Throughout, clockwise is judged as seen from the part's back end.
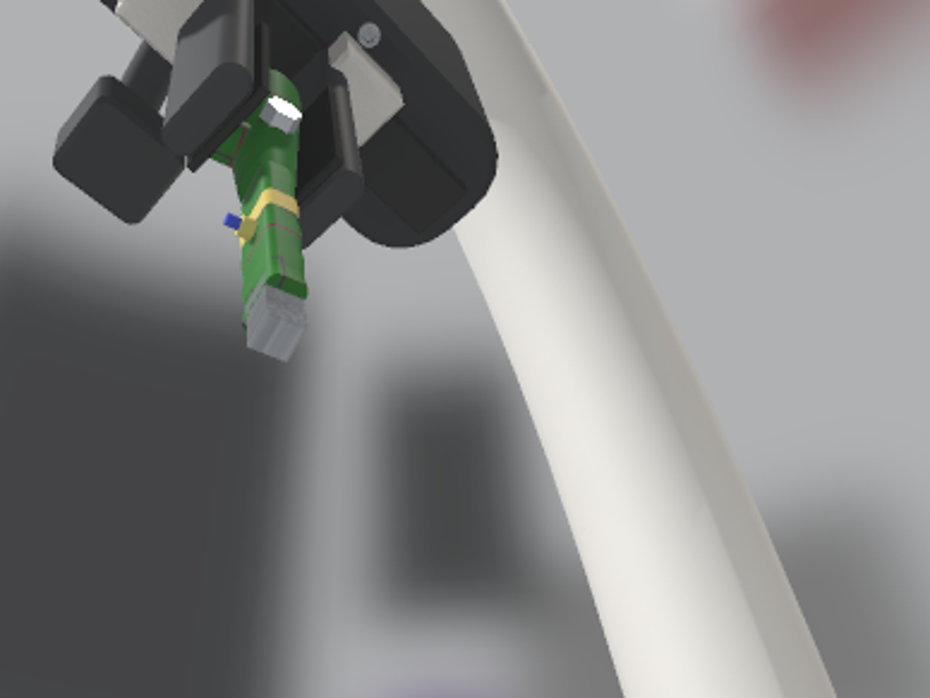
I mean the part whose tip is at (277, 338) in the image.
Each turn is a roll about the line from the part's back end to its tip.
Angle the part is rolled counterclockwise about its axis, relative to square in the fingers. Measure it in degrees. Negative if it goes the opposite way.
-17
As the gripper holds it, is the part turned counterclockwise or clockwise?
Clockwise
